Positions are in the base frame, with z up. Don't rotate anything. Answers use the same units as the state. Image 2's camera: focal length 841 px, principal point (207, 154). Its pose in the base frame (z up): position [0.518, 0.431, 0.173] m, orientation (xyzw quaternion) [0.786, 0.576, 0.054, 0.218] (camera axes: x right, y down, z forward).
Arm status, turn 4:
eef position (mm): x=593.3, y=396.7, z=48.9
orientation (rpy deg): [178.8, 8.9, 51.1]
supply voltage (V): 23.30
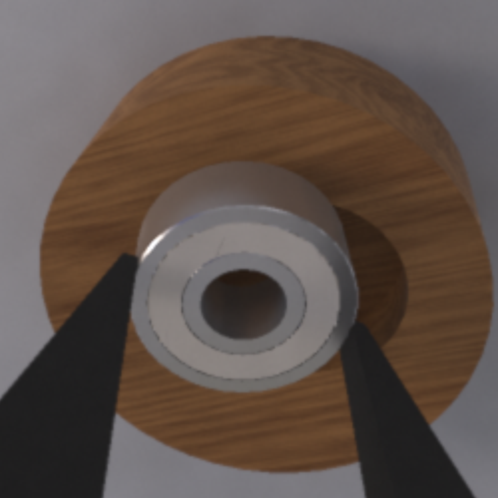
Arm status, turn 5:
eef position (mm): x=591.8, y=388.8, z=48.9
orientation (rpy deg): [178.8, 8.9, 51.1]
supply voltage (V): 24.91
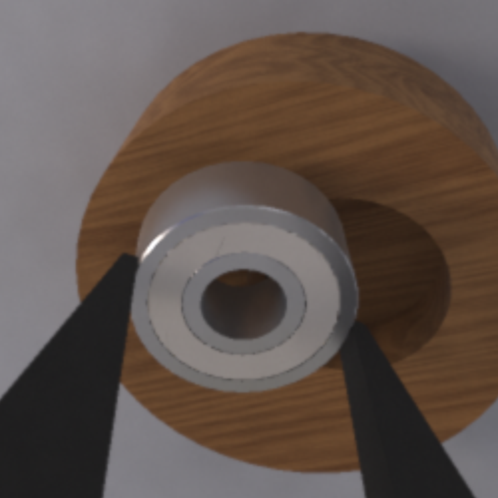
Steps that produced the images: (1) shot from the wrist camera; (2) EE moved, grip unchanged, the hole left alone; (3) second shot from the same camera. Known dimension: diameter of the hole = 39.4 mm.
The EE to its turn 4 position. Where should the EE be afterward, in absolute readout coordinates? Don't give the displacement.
x=593.3, y=396.7, z=48.9

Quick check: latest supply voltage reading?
24.91 V

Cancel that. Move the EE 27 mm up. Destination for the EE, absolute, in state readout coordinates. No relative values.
x=591.8, y=388.8, z=75.9
